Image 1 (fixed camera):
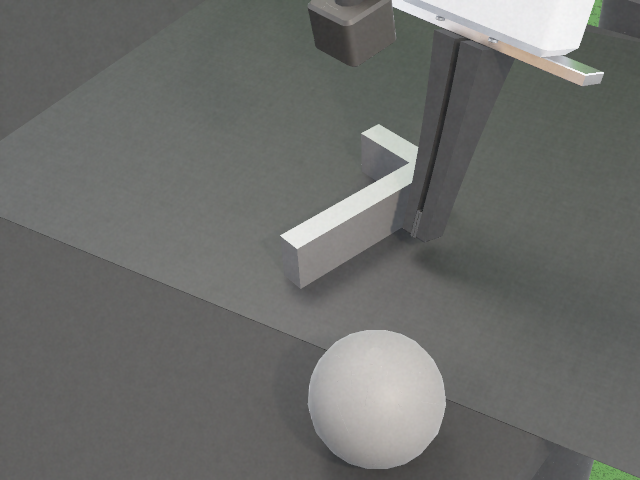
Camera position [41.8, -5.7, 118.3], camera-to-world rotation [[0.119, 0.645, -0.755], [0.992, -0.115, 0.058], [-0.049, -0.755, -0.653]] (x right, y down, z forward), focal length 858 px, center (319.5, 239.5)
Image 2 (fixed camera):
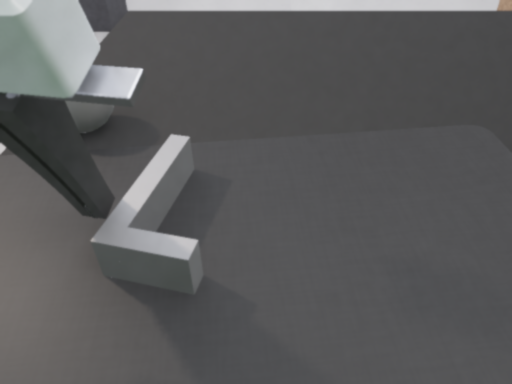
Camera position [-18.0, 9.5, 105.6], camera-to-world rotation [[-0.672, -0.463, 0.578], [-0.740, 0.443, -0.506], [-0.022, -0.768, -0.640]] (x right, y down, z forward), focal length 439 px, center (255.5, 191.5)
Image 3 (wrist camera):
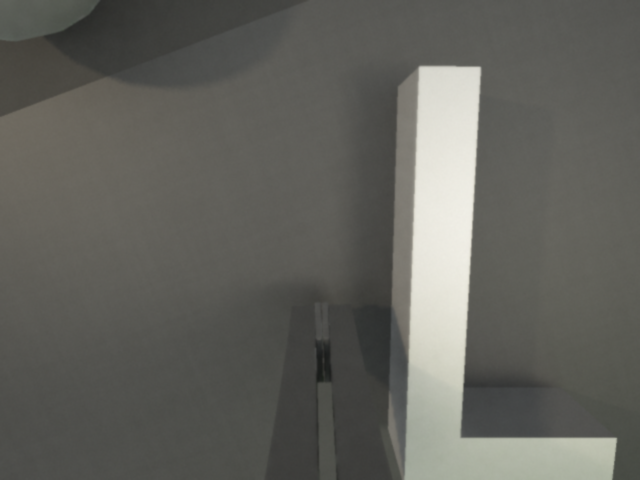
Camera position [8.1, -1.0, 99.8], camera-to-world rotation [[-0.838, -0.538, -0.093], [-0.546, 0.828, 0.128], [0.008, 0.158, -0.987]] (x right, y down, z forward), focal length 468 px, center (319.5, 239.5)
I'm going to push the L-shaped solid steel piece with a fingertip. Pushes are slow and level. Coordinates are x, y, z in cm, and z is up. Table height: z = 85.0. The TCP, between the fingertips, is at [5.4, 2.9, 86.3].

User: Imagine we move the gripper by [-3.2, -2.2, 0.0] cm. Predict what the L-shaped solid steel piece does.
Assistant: It slides along with almost no turn.

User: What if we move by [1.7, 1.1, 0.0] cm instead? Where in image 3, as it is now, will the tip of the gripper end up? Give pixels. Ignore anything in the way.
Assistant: [255, 323]

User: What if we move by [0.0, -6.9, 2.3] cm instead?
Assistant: [484, 119]

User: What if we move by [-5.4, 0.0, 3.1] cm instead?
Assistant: [505, 479]
